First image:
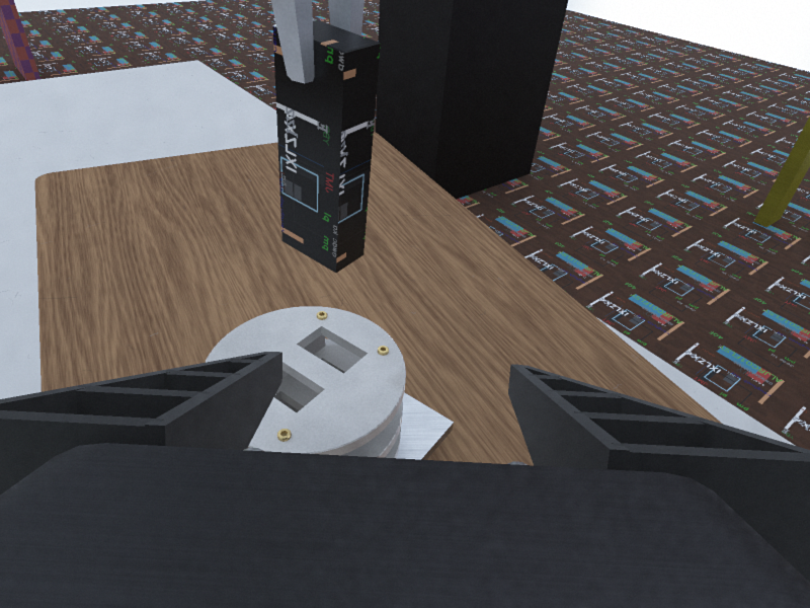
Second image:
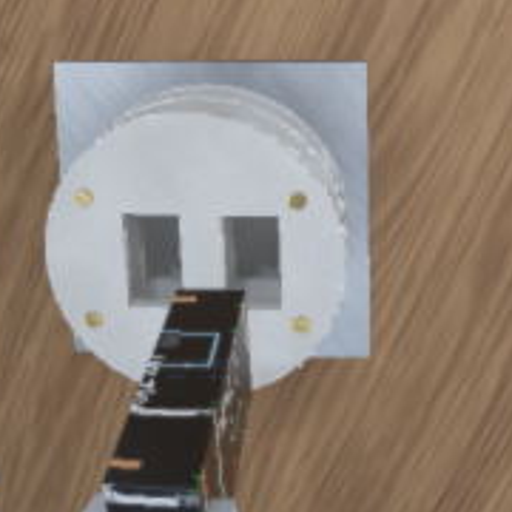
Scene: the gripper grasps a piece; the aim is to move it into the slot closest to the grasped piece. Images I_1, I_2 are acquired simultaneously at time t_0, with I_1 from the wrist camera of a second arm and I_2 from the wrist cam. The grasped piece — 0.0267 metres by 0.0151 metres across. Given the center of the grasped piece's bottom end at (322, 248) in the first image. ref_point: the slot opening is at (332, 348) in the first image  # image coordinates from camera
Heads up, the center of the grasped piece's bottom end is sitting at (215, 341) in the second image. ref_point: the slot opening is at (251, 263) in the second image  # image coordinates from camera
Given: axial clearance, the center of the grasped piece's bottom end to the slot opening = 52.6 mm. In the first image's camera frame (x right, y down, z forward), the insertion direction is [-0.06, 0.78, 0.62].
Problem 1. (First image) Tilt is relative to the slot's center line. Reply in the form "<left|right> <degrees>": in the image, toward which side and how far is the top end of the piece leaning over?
right 2
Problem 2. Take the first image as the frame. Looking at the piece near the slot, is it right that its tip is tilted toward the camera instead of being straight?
No
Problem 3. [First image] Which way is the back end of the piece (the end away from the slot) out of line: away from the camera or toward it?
Toward it
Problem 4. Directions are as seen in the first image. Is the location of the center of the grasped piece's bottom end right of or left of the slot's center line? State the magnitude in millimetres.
left, 2 mm
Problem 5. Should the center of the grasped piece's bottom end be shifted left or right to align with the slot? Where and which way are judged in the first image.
right
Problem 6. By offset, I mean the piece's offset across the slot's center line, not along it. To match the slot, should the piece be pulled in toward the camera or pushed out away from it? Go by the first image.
Pushed out
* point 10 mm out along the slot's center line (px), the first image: (331, 331)
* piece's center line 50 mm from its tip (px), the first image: (325, 117)
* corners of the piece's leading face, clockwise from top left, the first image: (282, 241), (310, 226), (363, 255), (336, 273)
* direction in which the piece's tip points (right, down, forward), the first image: [-0.11, 0.74, 0.66]
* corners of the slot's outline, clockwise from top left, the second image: (220, 215), (278, 215), (282, 310), (225, 309)
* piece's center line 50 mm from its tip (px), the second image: (180, 469)
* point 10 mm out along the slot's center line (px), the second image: (247, 276)
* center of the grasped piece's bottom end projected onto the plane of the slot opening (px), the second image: (240, 262)
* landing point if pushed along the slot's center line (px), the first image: (326, 352)
